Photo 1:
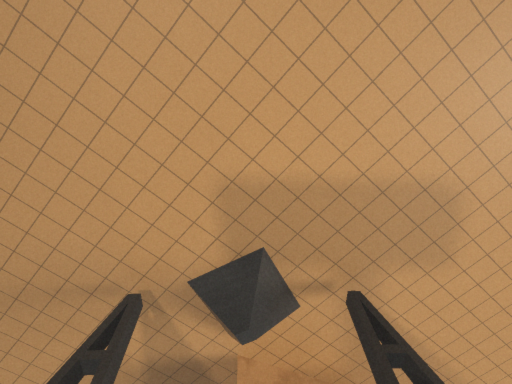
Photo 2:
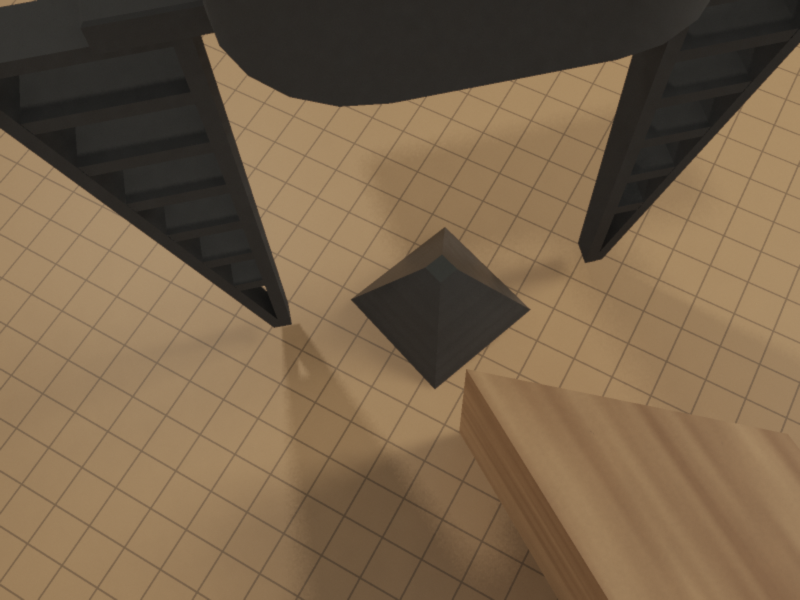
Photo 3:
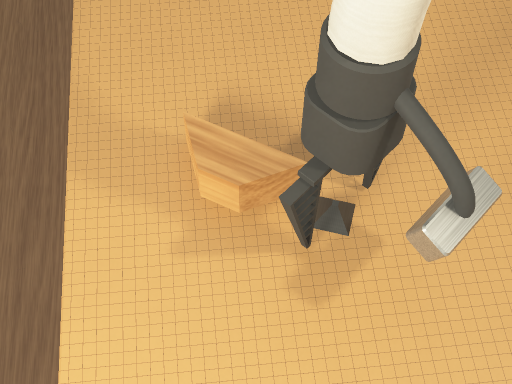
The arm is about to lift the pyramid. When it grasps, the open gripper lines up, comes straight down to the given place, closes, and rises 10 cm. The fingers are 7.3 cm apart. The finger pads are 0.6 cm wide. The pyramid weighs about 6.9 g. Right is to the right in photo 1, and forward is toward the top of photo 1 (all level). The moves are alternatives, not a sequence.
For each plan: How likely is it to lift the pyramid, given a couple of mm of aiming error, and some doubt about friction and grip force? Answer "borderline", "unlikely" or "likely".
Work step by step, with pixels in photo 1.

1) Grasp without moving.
Open fingertips: (141, 300) and (346, 297)
Their height above the table: 0.6 cm
Way in: clear.
The fingers overlap it by 1.4 cm from their tips.
They meet a corner or a slope.
That's too steep for friction to hold.
Answer: unlikely

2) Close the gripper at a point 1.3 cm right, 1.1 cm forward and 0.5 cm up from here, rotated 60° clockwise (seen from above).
Open fingertips: (227, 195) and (329, 348)
Their height above the table: 1.1 cm
Way in: clear.
Between the pads: nothing. They close 0.7 cm to the side of it.
Answer: unlikely
